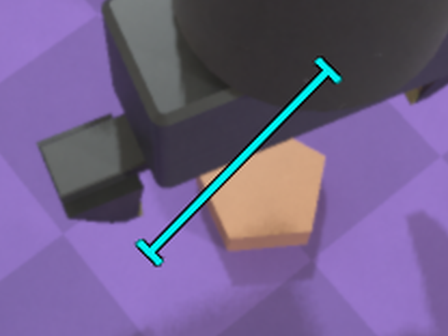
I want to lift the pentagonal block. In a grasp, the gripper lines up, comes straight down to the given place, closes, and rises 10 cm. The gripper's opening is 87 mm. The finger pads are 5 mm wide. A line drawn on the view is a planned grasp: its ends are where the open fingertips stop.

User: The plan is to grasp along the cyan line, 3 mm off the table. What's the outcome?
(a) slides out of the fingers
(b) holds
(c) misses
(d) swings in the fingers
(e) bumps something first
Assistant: b
